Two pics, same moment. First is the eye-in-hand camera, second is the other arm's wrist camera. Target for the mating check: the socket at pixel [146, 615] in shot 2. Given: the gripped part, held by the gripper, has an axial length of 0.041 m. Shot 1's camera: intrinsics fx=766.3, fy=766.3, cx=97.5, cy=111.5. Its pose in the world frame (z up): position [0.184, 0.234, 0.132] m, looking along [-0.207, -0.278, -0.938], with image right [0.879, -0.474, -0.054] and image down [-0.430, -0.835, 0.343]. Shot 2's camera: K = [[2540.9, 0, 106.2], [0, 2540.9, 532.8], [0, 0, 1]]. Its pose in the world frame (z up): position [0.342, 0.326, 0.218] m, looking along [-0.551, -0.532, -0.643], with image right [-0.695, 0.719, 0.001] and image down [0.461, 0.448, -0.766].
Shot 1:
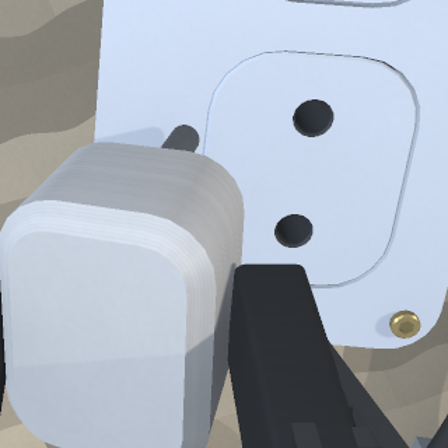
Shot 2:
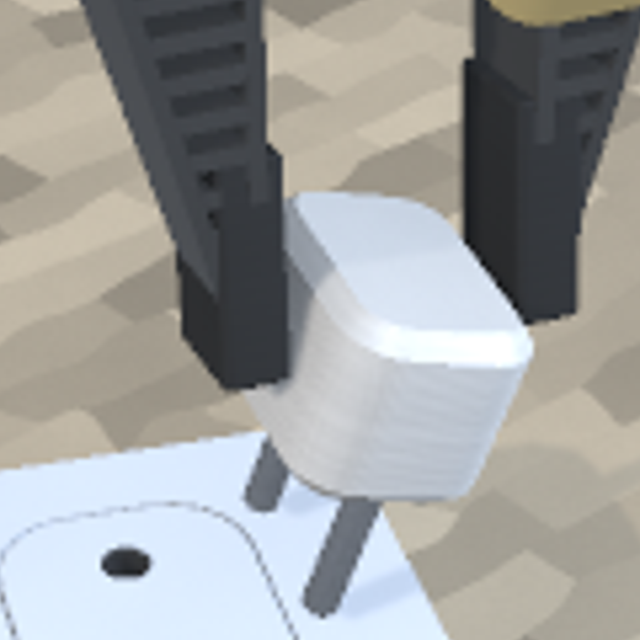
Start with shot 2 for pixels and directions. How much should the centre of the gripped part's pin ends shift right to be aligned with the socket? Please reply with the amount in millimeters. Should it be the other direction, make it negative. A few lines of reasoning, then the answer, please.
Tip at (287, 555), socket at (146, 615)
Gap along the axis ≈ 2.3 mm
Pushed straight in, it lands at (286, 570)
Its miss has a component of 138.2 px right
Scale that way ≈ 8.63 px/mm
Offset = 138.2 / 8.63 = 16.0 mm
So: -16.0
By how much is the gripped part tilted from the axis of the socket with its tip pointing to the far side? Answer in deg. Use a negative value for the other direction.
-5
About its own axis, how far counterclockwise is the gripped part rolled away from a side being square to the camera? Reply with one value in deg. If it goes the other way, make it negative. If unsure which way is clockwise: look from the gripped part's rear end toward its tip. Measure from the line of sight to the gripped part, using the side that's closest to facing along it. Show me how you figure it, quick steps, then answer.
Across its tip, its midline runs from (271, 554) to (303, 555)
Square to the camera, that would run from (270, 548) to (304, 561)
So it's rolled about 35° counterclockwise
So: 35
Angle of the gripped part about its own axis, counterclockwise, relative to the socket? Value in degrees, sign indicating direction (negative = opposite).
4
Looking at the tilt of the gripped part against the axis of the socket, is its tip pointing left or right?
Left
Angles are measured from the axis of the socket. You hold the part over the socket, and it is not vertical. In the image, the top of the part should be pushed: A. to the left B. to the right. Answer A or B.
A
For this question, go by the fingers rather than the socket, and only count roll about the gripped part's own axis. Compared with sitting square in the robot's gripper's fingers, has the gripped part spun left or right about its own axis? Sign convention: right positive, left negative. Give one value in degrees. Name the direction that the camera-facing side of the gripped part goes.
0
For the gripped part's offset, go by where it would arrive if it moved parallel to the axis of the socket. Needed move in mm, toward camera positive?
9.0 mm
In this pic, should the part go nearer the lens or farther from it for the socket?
Nearer
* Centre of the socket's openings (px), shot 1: (303, 176)
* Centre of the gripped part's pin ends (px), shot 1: (184, 195)
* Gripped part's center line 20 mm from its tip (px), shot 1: (148, 258)
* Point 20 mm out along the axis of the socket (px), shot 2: (148, 479)
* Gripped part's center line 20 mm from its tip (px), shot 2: (342, 417)
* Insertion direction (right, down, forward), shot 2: [0.00, 0.77, 0.64]
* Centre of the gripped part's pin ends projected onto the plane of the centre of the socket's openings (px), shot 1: (183, 189)
